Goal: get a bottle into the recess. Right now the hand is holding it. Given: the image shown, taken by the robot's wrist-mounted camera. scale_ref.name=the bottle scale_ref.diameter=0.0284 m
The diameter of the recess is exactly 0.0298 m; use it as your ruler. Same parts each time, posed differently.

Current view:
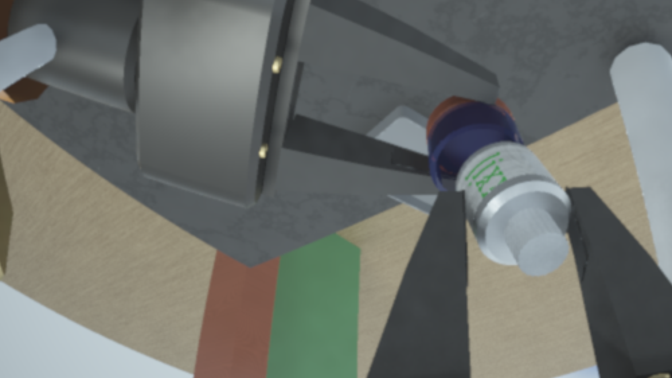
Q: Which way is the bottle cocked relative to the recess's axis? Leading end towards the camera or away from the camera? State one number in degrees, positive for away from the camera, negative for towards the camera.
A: +6
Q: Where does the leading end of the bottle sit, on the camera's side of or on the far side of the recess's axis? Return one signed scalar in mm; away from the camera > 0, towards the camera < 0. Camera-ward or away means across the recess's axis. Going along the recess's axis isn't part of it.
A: -2
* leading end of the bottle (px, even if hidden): (497, 179)

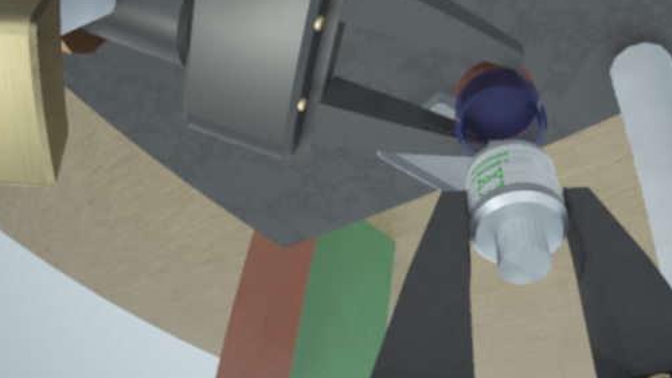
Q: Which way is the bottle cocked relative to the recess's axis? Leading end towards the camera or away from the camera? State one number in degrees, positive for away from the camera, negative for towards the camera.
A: 0
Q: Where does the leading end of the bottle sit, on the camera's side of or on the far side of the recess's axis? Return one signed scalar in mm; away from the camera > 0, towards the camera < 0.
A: 0
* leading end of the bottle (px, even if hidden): (509, 173)

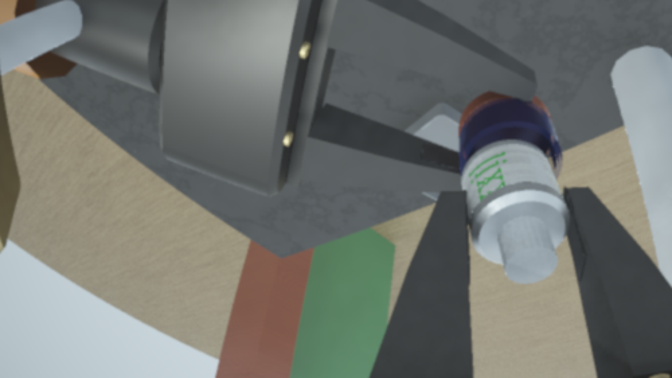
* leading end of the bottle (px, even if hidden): (505, 173)

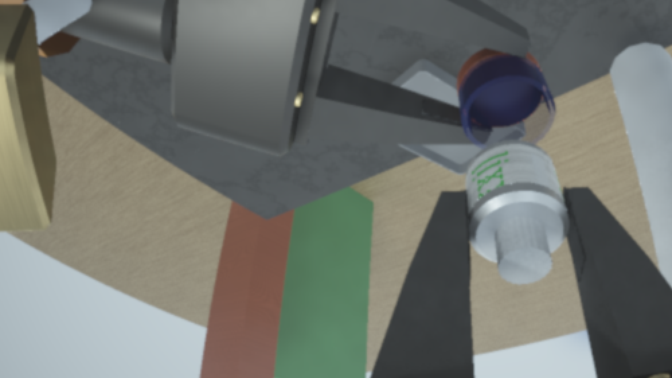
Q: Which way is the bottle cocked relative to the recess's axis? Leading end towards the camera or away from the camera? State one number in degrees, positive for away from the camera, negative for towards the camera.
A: +6
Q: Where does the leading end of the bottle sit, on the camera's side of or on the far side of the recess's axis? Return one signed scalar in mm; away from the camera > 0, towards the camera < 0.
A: +3
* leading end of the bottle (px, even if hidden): (509, 173)

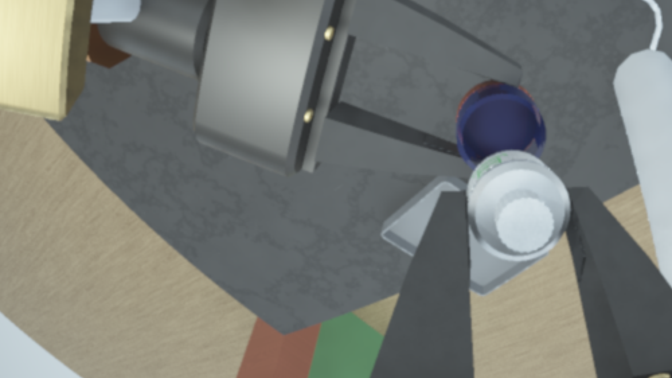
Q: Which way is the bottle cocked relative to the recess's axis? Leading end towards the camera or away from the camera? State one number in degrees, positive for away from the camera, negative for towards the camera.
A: +15
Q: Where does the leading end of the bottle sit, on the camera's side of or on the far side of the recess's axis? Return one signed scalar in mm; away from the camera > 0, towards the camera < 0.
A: +8
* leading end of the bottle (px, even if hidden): (510, 192)

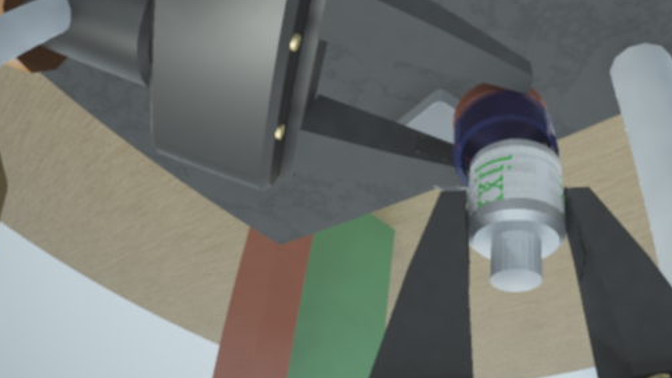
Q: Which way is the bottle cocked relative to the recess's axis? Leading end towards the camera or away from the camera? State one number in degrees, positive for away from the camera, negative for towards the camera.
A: -12
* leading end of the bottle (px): (515, 164)
